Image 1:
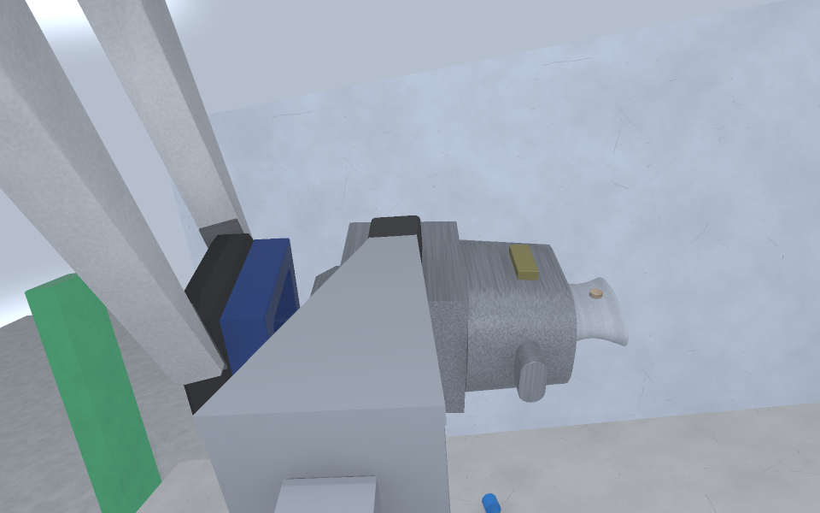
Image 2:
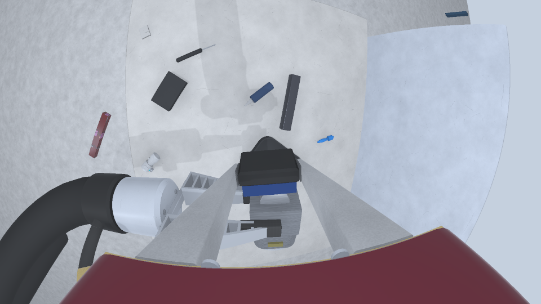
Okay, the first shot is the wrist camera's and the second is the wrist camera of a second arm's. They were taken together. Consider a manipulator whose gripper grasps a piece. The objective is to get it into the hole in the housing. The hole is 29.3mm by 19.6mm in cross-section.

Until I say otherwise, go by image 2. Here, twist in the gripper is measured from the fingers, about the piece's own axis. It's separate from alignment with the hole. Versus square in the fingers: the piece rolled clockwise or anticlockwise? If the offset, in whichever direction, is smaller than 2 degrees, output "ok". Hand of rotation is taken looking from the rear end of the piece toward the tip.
ok
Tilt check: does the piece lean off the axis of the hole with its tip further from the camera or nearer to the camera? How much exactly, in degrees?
0.9 degrees nearer
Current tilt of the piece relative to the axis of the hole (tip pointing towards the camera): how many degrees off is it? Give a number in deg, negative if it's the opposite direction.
+0.9
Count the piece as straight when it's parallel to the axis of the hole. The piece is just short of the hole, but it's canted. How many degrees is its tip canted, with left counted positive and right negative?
-2.7°
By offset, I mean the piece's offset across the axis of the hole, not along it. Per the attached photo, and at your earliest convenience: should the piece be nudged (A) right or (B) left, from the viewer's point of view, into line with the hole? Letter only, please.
B
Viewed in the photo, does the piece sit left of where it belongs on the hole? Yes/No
No
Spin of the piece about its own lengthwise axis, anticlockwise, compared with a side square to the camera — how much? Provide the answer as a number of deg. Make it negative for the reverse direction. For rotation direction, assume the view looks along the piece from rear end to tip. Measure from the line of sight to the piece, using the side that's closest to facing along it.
-3.8
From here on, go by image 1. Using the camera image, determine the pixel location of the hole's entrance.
(287, 322)
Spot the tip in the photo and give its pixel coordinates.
(313, 312)
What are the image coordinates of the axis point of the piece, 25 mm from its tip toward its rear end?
(397, 311)
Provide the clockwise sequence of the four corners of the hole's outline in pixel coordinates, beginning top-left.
(289, 267), (297, 320), (284, 382), (273, 324)
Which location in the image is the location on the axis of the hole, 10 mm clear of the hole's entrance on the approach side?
(321, 320)
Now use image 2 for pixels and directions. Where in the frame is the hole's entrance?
(269, 183)
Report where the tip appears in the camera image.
(274, 189)
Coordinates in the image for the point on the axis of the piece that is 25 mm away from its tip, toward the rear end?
(274, 209)
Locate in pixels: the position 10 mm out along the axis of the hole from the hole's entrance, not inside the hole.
(269, 192)
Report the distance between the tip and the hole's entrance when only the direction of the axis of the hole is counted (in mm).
7.1
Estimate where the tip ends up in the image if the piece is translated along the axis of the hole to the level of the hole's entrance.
(274, 182)
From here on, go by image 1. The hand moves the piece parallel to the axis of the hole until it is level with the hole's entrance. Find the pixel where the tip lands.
(289, 313)
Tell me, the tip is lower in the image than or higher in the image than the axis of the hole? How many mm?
2.4 mm higher
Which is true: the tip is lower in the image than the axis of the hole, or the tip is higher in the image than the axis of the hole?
higher
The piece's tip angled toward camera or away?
away
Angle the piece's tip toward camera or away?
toward
